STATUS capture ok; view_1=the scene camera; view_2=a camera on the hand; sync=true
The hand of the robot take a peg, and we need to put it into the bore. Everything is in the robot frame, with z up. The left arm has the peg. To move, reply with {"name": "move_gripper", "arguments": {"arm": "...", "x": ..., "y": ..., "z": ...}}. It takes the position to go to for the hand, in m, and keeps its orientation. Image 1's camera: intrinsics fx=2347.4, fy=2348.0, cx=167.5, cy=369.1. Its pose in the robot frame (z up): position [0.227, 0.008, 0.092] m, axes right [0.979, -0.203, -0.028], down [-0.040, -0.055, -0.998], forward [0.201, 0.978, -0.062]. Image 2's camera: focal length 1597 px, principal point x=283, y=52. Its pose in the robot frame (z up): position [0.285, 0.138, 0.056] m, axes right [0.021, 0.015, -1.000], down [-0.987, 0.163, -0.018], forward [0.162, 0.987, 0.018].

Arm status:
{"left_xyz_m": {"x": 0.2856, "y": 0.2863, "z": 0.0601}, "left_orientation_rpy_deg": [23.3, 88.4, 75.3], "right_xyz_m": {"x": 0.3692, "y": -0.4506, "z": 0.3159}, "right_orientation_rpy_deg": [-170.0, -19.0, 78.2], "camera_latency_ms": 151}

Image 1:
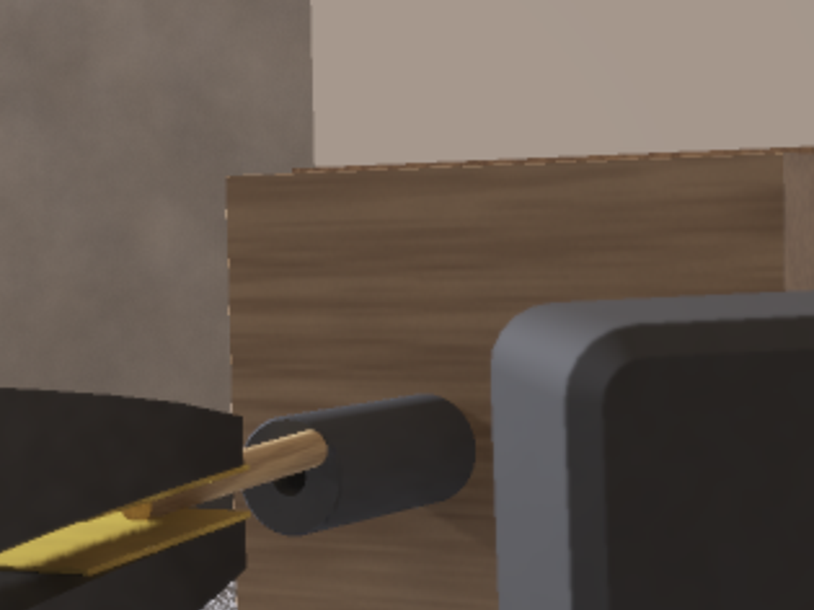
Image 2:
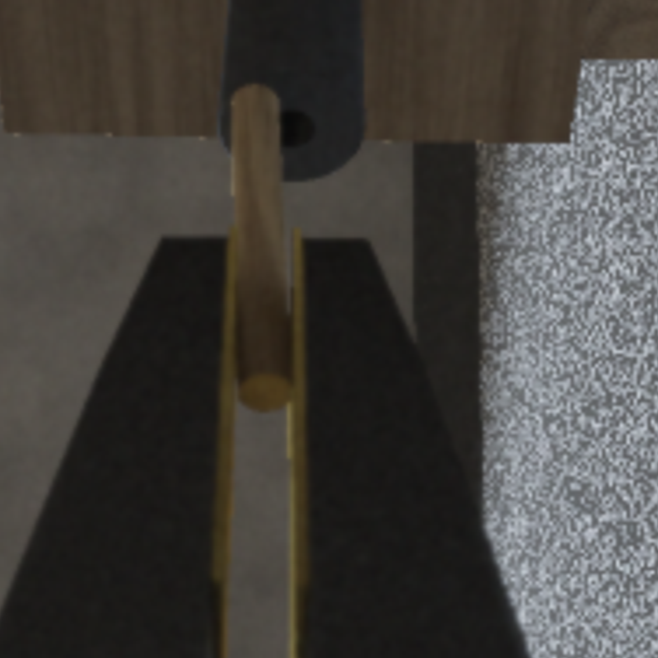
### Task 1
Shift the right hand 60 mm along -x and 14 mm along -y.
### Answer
{"name": "move_gripper", "arguments": {"arm": "right", "x": 0.3092, "y": -0.4646, "z": 0.3159}}
